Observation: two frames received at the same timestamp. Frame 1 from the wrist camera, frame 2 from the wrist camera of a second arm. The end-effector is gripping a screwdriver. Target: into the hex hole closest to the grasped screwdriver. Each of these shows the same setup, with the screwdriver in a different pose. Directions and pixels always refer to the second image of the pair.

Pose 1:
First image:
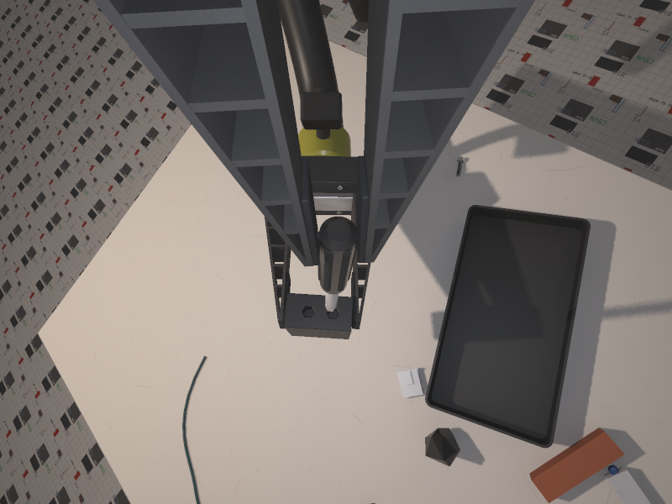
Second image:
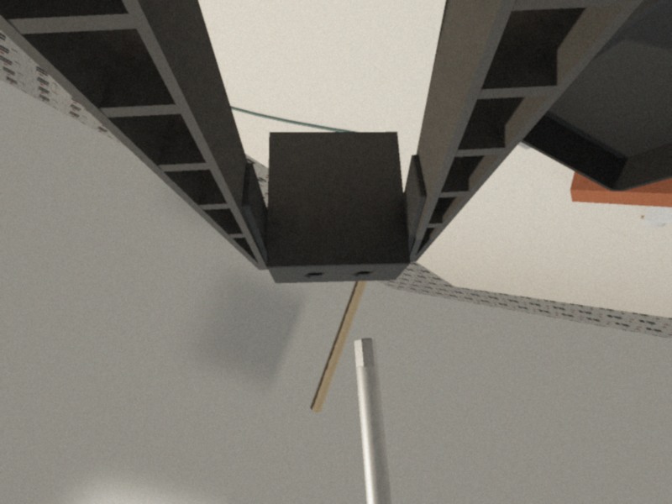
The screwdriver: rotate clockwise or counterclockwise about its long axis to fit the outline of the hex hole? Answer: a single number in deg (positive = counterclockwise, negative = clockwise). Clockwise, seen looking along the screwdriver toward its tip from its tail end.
4
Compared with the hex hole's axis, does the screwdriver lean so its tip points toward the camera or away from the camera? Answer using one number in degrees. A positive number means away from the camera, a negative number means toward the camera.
2
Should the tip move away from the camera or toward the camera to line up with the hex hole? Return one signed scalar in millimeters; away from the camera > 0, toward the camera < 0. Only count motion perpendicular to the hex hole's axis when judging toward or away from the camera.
0.3
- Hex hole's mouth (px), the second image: (365,274)
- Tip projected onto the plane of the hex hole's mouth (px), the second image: (361,274)
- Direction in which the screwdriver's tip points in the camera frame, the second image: [-0.07, -0.94, 0.33]

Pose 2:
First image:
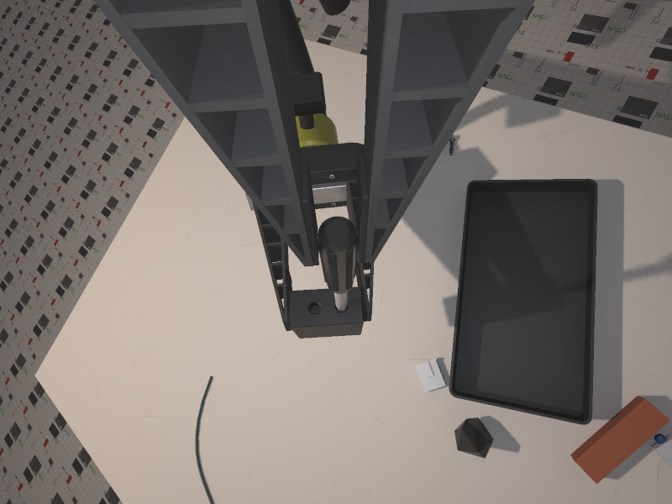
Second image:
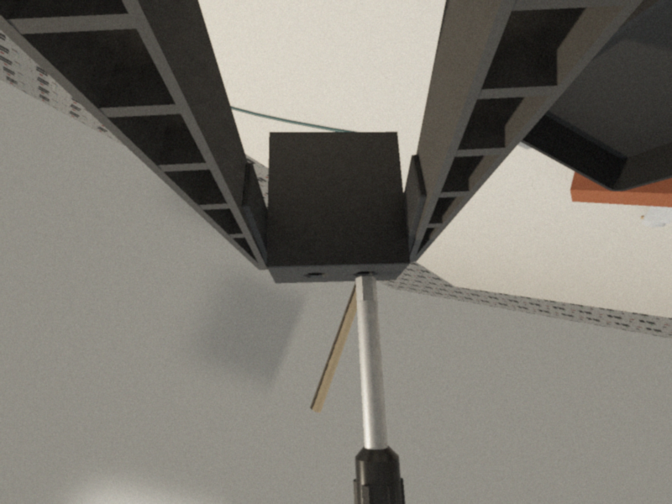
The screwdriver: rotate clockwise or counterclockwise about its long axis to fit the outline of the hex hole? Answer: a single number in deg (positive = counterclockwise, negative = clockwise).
0
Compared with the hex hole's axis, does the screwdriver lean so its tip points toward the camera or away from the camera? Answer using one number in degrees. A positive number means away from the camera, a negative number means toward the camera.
0
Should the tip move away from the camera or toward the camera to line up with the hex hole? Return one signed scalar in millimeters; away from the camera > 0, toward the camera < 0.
0.1
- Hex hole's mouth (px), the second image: (365,274)
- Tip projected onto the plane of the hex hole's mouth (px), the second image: (365,274)
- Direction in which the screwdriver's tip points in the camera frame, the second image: [-0.04, -0.95, 0.30]
